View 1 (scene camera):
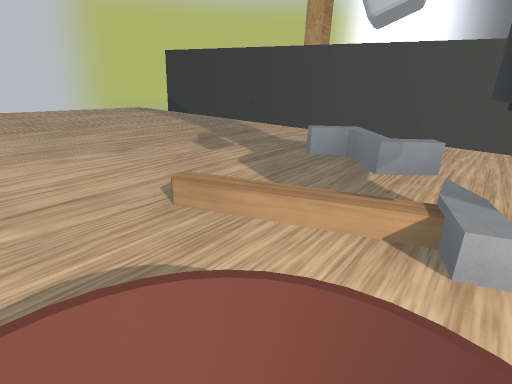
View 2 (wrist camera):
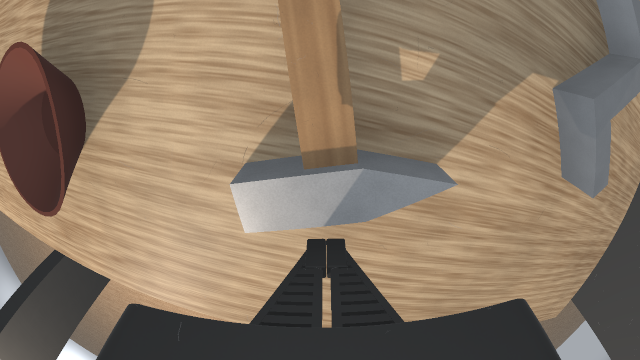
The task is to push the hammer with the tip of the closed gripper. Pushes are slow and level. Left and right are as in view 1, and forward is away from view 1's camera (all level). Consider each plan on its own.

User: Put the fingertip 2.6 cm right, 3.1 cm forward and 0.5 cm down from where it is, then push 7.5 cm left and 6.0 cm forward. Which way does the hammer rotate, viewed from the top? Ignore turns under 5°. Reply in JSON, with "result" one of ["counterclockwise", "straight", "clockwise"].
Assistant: {"result": "counterclockwise"}

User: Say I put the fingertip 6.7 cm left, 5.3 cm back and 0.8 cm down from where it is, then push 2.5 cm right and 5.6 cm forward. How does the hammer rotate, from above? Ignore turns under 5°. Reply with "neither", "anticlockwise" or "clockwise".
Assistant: neither

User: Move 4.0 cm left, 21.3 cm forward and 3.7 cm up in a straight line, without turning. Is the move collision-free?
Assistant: No.

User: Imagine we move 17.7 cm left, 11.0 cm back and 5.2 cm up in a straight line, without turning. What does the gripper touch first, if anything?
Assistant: The hammer
